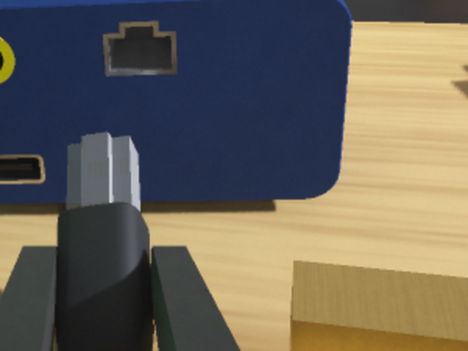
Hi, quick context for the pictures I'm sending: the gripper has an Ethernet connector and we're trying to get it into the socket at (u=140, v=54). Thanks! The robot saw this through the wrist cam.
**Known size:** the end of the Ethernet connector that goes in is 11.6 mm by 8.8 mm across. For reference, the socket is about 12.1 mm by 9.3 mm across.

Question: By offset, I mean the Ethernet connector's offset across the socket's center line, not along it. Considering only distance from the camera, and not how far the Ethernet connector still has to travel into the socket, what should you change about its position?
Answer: Move it closer to the camera
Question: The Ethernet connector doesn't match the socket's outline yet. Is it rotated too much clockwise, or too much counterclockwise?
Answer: It's rotated too much counterclockwise.
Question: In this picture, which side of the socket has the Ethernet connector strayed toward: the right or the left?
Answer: It has strayed toward the left.
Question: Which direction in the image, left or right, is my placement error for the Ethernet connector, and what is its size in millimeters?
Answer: Left, 5 mm
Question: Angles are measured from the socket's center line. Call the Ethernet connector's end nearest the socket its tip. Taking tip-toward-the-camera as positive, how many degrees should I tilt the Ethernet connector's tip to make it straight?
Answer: -25 degrees
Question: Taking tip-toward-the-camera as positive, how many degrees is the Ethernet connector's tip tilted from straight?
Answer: 25 degrees
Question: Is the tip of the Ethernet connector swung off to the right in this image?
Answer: No.
